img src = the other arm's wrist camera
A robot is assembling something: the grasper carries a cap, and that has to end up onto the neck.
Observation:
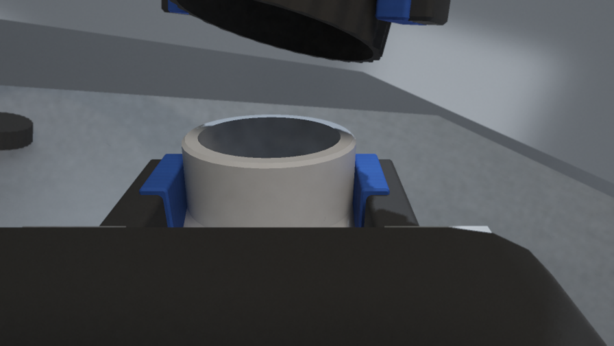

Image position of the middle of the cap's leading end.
(277, 31)
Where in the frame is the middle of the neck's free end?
(270, 134)
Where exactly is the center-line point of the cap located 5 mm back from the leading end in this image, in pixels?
(282, 10)
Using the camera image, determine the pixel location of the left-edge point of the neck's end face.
(186, 135)
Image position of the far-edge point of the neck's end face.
(270, 114)
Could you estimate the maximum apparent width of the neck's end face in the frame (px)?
168 px
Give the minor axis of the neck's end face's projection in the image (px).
48 px
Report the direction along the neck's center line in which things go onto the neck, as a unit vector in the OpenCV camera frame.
[-0.01, 0.93, 0.37]
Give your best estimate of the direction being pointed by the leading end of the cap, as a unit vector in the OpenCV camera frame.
[-0.25, 0.96, 0.11]
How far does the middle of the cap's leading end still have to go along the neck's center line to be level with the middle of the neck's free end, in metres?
0.0262 m
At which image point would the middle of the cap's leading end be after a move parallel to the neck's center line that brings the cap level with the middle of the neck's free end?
(278, 136)
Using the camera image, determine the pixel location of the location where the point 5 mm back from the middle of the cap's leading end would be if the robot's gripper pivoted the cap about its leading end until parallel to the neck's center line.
(276, 8)
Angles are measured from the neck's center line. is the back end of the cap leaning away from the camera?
yes
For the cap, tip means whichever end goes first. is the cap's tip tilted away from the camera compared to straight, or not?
no
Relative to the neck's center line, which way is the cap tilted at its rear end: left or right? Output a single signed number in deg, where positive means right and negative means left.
15
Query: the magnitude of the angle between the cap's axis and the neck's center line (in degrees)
20°
